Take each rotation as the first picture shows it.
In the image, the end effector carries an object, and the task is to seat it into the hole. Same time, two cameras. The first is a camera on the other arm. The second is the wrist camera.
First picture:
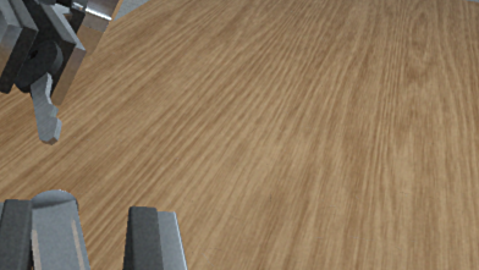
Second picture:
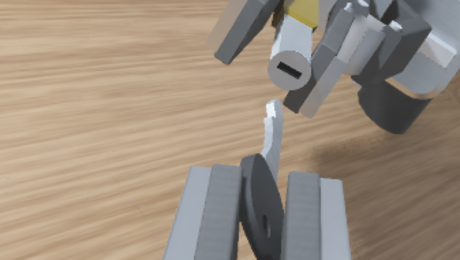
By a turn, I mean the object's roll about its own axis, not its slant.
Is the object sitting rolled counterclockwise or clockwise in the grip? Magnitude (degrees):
Clockwise, 25°
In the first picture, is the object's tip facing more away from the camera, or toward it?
Toward
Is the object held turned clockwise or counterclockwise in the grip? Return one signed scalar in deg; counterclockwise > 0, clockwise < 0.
-25
